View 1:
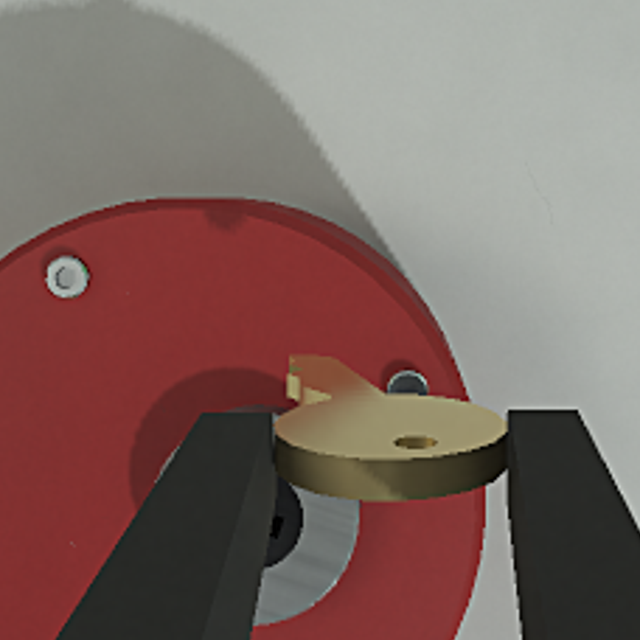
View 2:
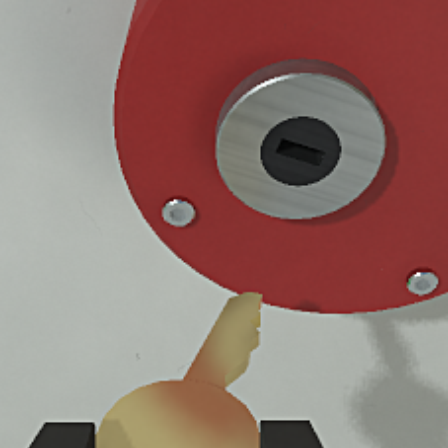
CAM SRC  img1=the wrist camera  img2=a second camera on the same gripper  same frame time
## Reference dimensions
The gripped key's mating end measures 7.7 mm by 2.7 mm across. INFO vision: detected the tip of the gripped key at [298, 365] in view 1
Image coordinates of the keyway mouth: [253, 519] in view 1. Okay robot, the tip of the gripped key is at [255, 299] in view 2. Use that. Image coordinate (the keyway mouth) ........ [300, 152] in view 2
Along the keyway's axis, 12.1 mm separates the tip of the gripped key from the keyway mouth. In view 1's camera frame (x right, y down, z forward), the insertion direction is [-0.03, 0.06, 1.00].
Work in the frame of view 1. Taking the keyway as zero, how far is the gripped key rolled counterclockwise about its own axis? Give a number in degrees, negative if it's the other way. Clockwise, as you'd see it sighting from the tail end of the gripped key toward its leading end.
19
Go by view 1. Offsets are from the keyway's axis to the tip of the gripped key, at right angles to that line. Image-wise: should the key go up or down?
Down
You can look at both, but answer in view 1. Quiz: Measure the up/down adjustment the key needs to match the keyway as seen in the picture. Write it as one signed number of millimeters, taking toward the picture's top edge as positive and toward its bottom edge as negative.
-22.7 mm
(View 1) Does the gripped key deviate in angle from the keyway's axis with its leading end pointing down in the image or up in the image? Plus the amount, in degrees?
up, 4°
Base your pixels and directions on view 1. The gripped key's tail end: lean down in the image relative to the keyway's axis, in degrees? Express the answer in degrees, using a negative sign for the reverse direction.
4
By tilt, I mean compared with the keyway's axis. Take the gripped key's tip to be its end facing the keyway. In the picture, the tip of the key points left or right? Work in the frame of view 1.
left
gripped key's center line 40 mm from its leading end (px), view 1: [406, 455]
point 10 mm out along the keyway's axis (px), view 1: [243, 542]
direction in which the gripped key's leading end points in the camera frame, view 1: [-0.37, -0.01, 0.93]
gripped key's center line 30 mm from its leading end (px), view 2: [192, 418]
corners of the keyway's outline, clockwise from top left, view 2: [281, 138], [325, 152], [318, 166], [275, 152]
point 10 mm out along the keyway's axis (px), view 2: [305, 184]
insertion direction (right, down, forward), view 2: [0.02, -0.60, 0.80]
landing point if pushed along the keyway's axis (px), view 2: [253, 255]
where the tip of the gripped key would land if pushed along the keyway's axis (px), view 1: [306, 352]
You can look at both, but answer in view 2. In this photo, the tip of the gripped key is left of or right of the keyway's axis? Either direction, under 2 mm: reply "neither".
left
